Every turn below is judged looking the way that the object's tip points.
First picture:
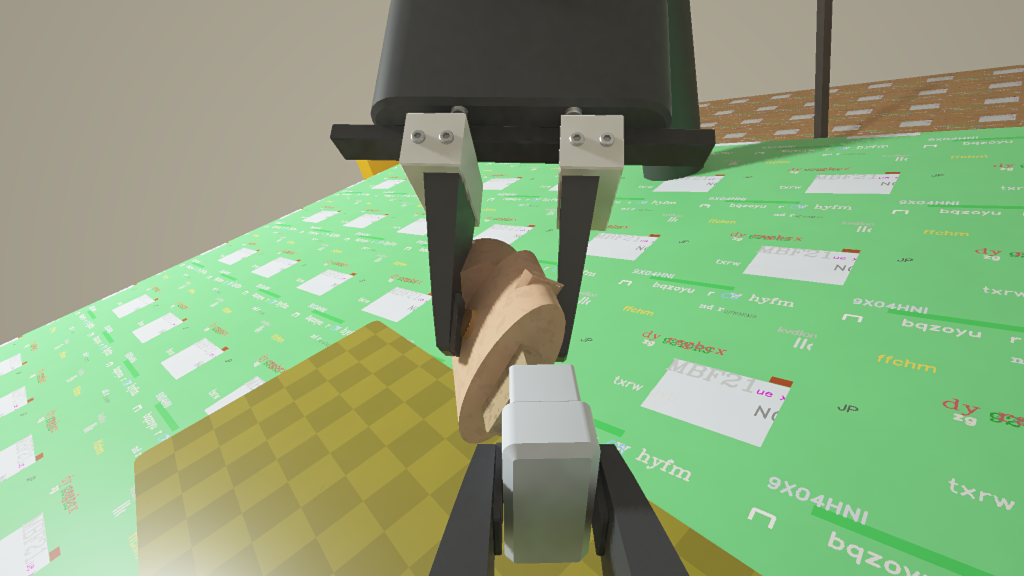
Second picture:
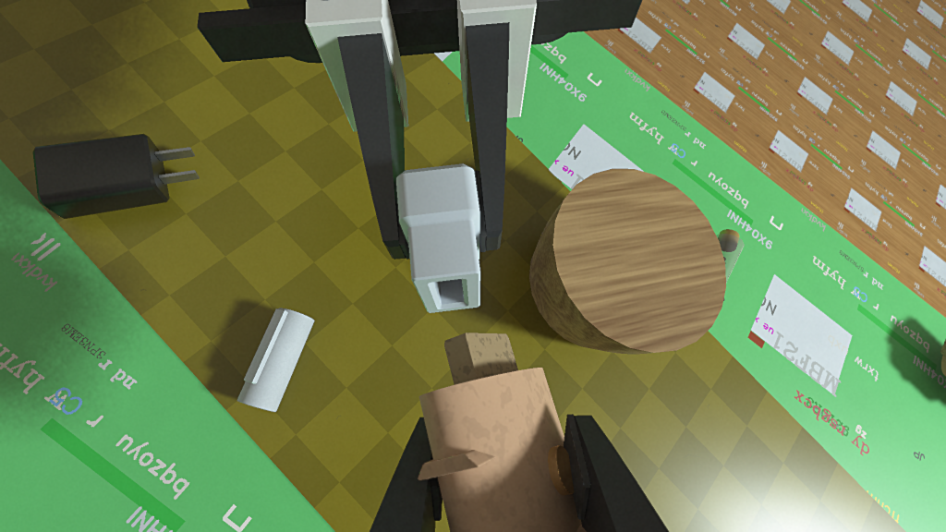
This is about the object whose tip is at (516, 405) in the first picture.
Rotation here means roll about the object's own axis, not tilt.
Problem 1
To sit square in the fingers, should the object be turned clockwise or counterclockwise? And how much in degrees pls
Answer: 28.4° clockwise
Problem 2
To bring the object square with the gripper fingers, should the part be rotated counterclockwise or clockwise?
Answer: Clockwise
